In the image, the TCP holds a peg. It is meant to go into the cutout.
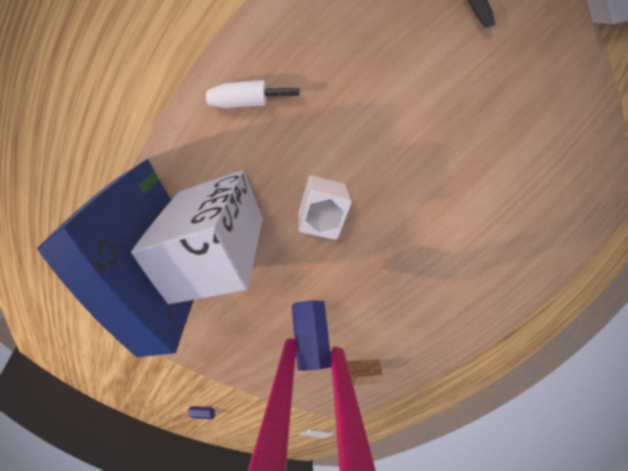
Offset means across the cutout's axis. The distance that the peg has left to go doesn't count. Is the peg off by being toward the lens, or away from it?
Away from the lens, 39.9 mm.
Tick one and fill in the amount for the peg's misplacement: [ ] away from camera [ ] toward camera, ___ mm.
Away from camera, 39.9 mm
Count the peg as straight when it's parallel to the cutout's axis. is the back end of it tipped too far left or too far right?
right
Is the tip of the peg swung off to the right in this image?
No.
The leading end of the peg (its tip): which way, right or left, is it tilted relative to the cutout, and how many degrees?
Left, 1.9°
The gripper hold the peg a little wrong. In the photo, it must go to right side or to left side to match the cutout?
Right side
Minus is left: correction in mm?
10.6 mm
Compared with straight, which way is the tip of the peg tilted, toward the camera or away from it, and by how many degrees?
Toward the camera, 33.0°
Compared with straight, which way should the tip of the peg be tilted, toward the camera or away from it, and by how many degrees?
Away from the camera, 33.0°
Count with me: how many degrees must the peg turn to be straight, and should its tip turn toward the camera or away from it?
33.0 degrees, away from the camera.
